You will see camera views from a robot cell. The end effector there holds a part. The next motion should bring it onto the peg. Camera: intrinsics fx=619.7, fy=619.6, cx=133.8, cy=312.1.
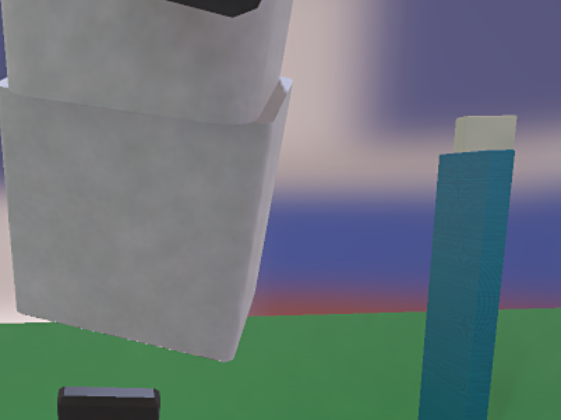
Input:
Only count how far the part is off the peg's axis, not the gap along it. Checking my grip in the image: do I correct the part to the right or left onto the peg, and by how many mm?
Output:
Left, 3.2 mm

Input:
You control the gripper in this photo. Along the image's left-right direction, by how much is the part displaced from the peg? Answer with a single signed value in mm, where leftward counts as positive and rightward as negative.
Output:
-3.2 mm

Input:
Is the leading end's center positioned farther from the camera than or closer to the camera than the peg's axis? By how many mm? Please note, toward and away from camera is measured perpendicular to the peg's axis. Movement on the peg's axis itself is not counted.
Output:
0.2 mm closer

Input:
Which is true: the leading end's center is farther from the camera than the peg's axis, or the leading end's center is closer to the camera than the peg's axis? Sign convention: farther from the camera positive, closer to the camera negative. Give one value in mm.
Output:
-0.2

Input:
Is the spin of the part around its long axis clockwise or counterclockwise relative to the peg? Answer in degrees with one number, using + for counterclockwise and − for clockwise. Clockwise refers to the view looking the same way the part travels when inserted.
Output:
-18.7

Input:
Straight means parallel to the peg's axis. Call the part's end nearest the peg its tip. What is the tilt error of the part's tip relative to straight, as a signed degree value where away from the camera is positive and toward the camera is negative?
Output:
+1.6°

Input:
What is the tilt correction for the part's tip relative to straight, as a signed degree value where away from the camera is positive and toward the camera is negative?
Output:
-1.6°
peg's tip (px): x=109, y=391
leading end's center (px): x=139, y=301
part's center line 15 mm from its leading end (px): x=145, y=175
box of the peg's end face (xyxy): [62, 385, 155, 398]
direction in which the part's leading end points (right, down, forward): [-0.04, 0.81, 0.58]
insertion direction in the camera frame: [-0.04, 0.83, 0.56]

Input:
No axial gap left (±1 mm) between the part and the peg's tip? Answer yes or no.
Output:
no
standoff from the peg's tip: 13.6 mm
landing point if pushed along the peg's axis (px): x=134, y=393
